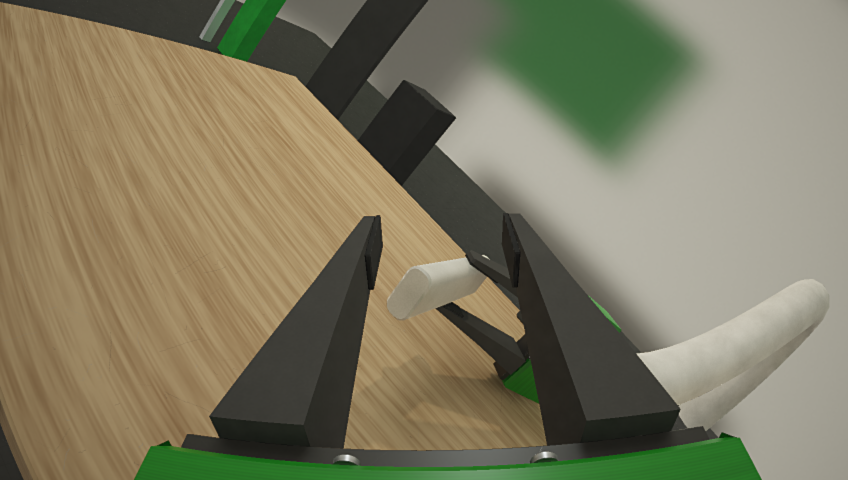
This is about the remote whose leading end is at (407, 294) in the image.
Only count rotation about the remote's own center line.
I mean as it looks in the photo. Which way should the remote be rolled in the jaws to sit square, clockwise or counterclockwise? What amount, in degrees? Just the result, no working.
clockwise, 6°
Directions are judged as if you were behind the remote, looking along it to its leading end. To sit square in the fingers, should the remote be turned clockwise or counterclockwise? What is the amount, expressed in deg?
counterclockwise, 6°
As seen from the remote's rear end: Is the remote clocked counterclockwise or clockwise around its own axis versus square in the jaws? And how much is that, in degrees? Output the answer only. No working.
clockwise, 6°
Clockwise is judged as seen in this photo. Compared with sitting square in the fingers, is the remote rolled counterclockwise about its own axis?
yes
